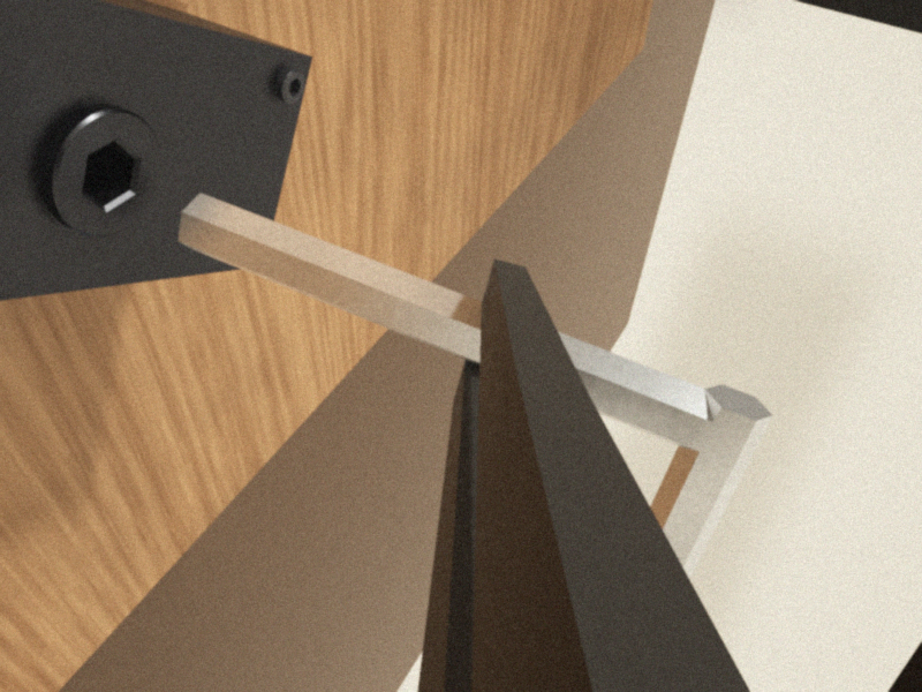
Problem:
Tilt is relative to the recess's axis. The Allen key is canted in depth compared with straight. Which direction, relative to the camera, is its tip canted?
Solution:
Toward the camera
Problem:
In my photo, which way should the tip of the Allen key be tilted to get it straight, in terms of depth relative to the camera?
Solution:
Away from the camera
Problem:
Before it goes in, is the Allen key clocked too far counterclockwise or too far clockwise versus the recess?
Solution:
counterclockwise
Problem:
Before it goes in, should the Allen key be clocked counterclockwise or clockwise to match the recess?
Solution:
clockwise
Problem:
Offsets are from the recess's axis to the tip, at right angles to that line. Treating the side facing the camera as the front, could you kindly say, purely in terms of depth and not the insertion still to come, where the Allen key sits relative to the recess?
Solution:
Behind it
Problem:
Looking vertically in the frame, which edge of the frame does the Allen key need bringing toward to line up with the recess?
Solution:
The top edge
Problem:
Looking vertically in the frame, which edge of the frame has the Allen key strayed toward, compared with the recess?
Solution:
The bottom edge
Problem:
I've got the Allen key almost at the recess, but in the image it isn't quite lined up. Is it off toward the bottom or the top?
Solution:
bottom
